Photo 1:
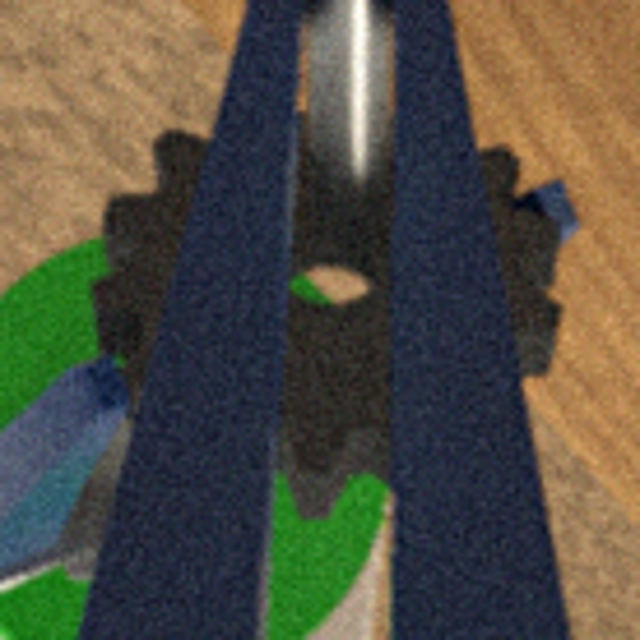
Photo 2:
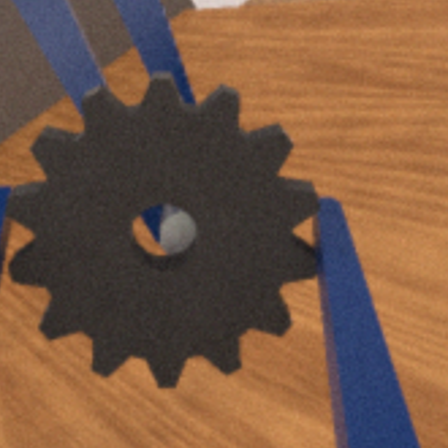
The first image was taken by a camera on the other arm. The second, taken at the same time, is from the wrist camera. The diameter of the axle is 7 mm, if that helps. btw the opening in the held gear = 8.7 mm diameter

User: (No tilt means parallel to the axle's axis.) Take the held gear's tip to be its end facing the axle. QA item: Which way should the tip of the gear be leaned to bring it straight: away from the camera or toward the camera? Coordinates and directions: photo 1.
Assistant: The tip should be leaned 3° away from the camera.

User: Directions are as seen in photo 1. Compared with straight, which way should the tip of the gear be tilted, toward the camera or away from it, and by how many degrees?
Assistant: Away from the camera, 3°

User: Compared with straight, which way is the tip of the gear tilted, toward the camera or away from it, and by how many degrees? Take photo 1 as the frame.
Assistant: Toward the camera, 3°

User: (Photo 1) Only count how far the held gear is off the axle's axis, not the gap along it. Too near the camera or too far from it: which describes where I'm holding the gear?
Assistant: Too near the camera.

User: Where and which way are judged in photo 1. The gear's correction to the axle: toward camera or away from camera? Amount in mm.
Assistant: Away from camera, 3.0 mm.

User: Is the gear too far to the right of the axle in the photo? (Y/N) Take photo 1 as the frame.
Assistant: N
